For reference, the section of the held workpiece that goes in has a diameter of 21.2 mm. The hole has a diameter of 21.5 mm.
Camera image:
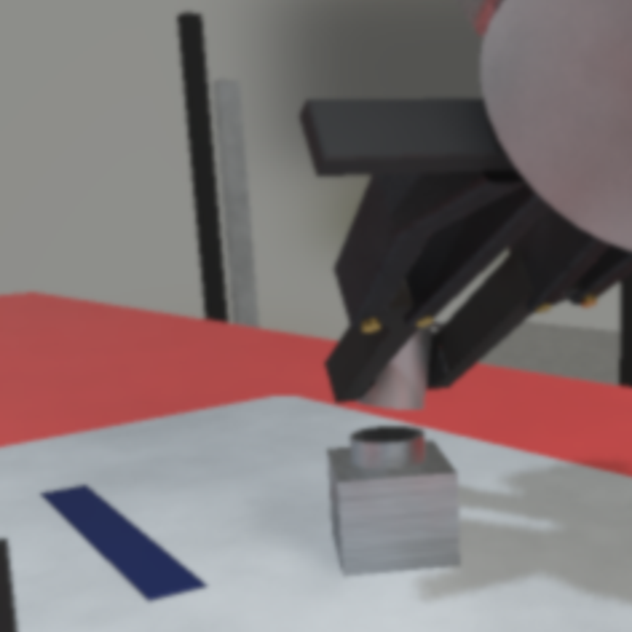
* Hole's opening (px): [387, 434]
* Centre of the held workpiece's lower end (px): [390, 405]
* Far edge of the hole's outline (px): [386, 426]
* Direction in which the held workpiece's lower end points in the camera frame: [-0.11, 0.98, 0.15]
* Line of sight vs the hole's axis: 76.2 degrees
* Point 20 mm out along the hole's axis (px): [384, 372]
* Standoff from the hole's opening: 0.0103 m
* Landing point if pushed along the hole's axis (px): [391, 437]
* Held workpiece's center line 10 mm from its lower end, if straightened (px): [388, 373]
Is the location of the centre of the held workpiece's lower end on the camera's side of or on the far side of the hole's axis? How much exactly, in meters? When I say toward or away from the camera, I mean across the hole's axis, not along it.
Can't tell exactly from this view: somewhere between 0.0110 m to the camera's side and 0.0040 m to the far side. I'd look again from closer, or from another side.
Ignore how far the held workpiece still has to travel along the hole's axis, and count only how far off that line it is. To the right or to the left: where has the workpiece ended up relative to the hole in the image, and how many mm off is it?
To the right, 1.3 mm
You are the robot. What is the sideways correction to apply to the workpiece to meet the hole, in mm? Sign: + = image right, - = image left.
-1.3 mm
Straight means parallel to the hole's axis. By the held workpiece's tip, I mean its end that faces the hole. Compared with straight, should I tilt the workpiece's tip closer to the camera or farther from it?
Farther from the camera.
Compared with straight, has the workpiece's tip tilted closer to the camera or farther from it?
Closer to the camera.
